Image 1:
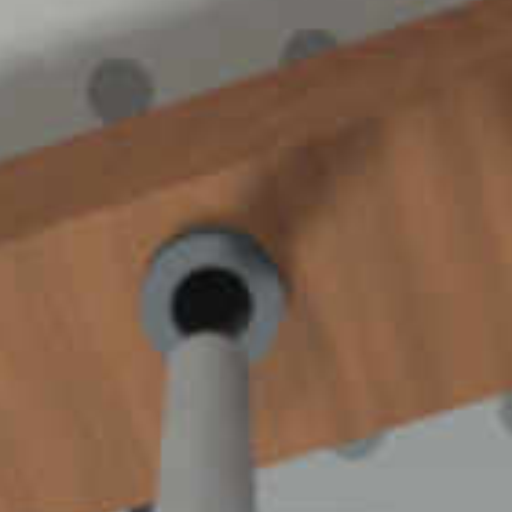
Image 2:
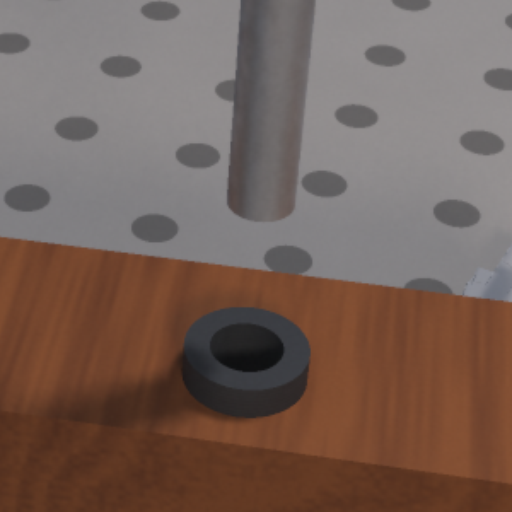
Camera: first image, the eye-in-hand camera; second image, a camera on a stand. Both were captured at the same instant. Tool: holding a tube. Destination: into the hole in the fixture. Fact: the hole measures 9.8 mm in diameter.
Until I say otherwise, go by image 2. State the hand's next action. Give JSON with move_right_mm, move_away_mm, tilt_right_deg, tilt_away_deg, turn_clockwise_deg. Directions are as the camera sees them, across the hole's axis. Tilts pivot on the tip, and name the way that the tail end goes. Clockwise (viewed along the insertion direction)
{"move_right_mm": -0.2, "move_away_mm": 0.1, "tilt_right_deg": 0, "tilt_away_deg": 0, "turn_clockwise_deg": 0}
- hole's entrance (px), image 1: (211, 307)
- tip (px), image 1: (208, 373)
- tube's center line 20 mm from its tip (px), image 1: (207, 443)
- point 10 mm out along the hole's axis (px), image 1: (211, 333)
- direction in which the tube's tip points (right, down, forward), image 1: [-0.02, -0.48, 0.88]
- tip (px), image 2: (260, 201)
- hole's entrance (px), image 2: (246, 347)
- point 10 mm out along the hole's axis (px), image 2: (251, 288)
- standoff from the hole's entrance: 24 mm
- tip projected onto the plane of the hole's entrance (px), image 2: (248, 348)
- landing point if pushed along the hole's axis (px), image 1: (209, 306)
